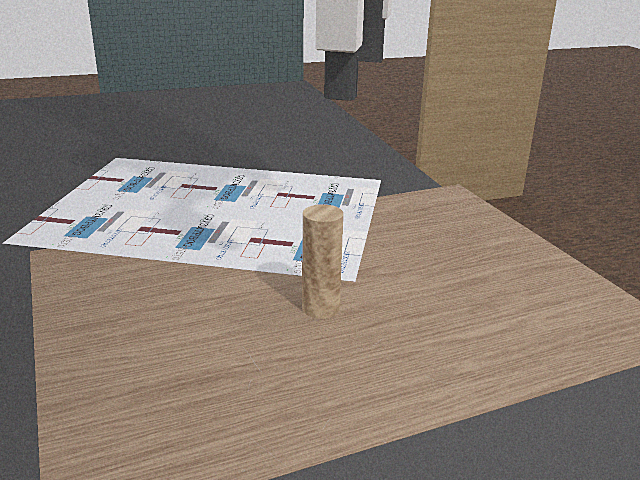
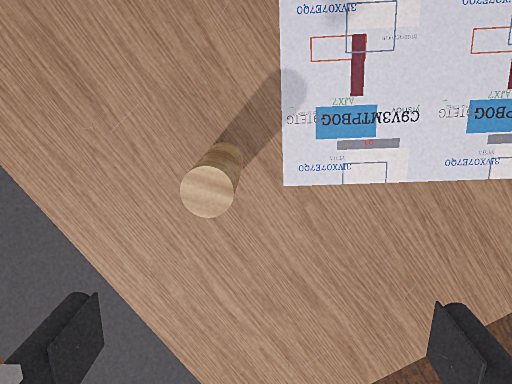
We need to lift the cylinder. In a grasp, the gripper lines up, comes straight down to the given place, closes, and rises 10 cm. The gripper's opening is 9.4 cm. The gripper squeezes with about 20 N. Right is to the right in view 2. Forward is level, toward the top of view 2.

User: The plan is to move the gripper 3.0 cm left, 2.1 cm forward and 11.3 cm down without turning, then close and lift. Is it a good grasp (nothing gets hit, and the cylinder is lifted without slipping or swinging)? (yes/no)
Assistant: yes

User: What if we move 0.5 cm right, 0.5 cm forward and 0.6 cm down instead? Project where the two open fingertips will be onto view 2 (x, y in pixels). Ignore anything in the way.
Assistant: [124, 291] and [440, 299]

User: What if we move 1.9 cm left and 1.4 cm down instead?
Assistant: [64, 290] and [352, 298]

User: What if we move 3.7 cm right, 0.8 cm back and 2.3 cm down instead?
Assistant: [237, 298] and [508, 305]

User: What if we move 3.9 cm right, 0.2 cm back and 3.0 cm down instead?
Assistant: [242, 275] and [502, 282]

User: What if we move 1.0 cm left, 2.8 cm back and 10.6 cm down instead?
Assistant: [170, 247] and [328, 251]
